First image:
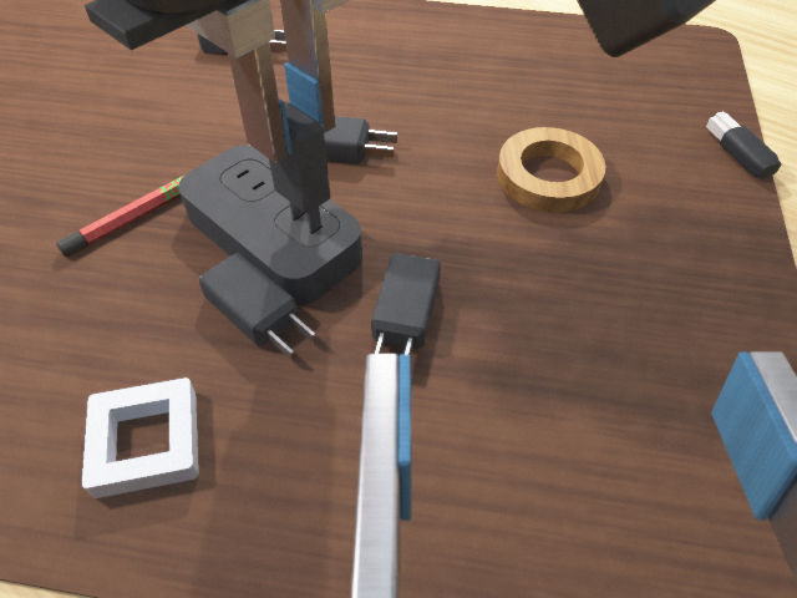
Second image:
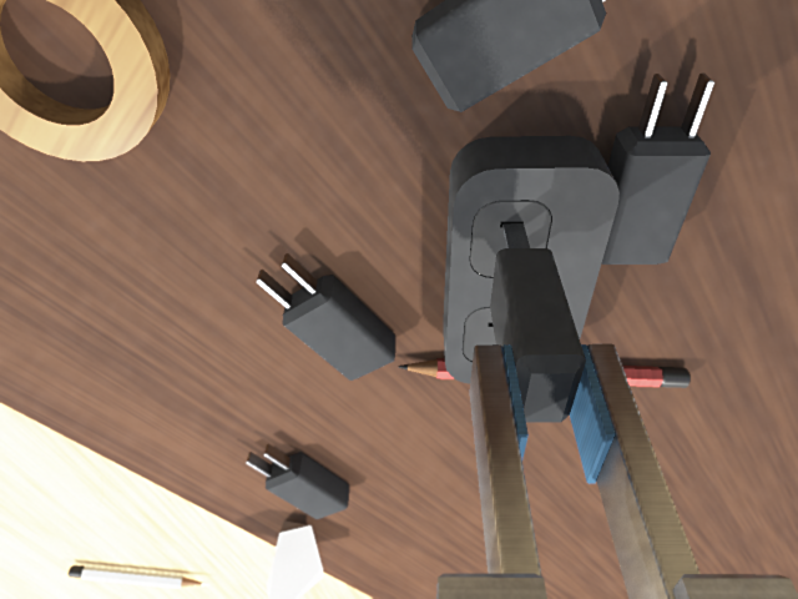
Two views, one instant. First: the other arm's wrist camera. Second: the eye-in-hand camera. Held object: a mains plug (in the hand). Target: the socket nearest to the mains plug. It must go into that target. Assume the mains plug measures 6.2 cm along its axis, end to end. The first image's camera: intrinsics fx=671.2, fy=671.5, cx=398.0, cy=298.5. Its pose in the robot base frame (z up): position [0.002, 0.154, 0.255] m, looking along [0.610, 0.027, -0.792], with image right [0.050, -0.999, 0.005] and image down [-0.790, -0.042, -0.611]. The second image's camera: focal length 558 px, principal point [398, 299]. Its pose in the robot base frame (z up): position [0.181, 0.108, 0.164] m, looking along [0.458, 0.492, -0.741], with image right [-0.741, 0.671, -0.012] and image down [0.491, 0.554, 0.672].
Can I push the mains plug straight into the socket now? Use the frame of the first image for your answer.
Yes. It's lined up and straight, so push it straight in.
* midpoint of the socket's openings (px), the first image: [307, 222]
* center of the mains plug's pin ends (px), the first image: [306, 222]
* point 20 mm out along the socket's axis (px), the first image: [302, 192]
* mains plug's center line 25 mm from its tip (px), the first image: [301, 184]
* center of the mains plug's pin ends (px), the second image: [510, 241]
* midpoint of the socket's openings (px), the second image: [509, 241]
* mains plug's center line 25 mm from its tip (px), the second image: [522, 294]
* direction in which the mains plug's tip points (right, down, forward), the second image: [0.01, -0.67, 0.74]
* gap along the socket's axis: 0.2 mm
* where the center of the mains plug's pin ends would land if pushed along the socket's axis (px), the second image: [510, 241]
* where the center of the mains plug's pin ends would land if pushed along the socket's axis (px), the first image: [306, 222]
